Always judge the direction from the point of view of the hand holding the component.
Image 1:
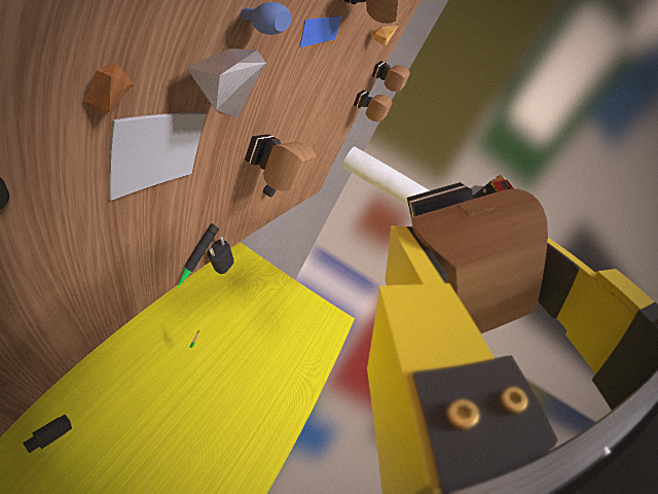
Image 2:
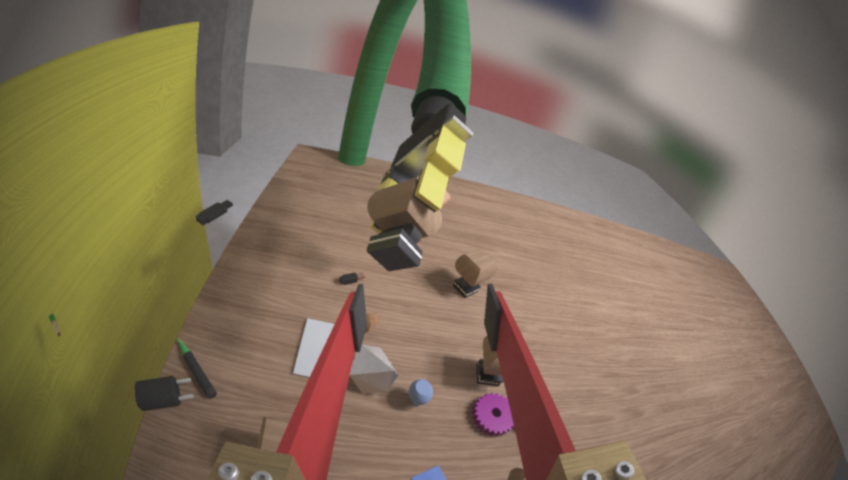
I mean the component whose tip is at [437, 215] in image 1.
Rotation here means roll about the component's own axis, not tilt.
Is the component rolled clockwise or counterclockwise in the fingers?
Counterclockwise
